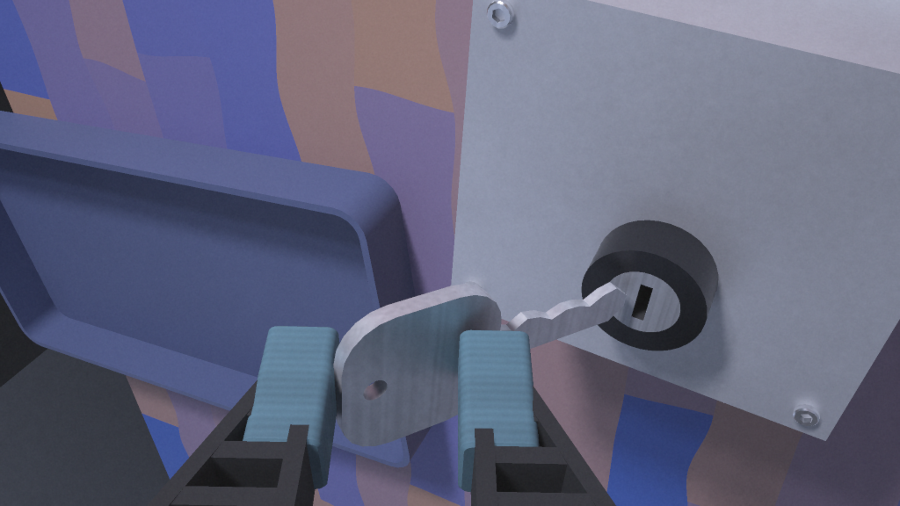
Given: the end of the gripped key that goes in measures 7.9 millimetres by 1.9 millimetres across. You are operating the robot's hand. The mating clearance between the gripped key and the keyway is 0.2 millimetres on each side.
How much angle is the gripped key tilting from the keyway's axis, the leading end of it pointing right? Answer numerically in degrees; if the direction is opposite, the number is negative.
35

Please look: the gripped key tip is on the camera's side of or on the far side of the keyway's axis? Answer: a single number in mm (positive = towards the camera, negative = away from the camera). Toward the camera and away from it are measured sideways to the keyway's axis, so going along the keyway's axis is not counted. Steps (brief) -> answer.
Leading end at (621, 296), keyway at (642, 302)
Gap along the axis ≈ 2.3 mm
Pushed straight in, it lands at (625, 289)
Its miss has a component of 5.6 px towards the camera
Scale that way ≈ 4.11 px/mm
Offset = 5.6 / 4.11 = 1.4 mm
=> 1.4
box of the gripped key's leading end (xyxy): [617, 288, 626, 304]
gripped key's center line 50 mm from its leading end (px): (369, 384)
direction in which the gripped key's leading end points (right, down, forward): [0.87, -0.24, 0.43]
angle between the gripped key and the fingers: 61°
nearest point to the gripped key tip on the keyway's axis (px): (638, 310)
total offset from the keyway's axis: 3.9 mm
